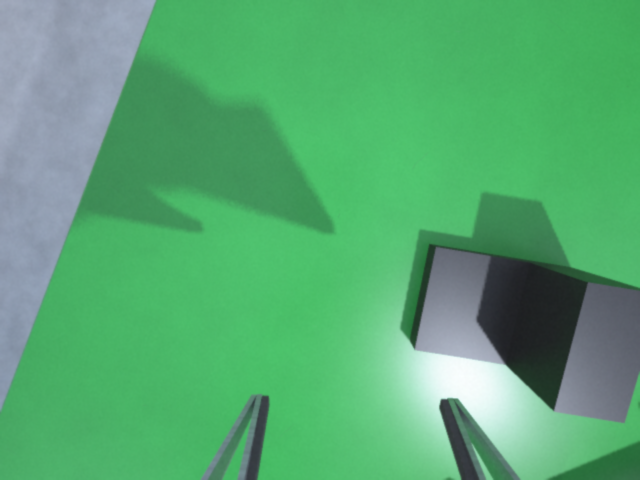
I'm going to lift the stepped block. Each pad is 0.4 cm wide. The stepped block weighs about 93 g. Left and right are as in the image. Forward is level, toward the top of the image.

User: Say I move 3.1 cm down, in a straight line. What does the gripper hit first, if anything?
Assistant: Nothing

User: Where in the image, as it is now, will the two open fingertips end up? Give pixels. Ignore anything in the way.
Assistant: (281, 356) and (415, 358)

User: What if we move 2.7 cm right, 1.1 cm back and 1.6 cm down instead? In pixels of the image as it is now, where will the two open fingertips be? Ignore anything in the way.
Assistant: (351, 403) and (499, 406)
